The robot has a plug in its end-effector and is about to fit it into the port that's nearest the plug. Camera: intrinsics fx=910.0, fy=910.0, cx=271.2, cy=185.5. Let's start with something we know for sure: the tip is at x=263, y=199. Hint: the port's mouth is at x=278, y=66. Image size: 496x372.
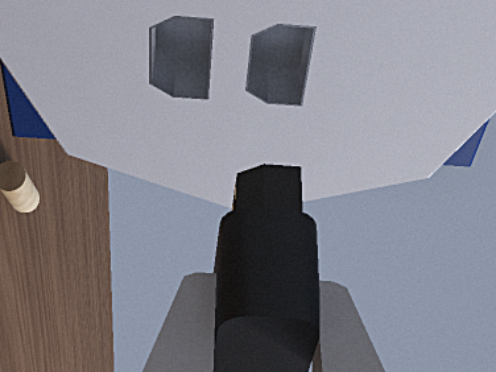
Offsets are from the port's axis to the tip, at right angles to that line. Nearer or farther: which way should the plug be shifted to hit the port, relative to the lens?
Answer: Nearer
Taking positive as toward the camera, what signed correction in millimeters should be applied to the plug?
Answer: +2.8 mm
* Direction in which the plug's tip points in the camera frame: [-0.01, -0.78, 0.63]
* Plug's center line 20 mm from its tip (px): x=263, y=296
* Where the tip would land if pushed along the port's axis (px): x=264, y=76
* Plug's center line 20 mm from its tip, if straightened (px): x=262, y=295
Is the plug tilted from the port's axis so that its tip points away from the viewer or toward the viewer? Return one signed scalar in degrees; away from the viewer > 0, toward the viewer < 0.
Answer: -1
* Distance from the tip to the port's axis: 4.0 mm
